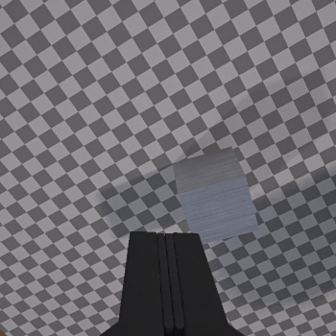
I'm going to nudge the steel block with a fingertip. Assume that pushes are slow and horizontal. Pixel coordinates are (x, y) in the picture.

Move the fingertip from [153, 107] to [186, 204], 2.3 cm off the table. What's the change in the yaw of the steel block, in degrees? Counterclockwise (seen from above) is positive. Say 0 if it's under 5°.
44

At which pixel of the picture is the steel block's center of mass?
[213, 195]
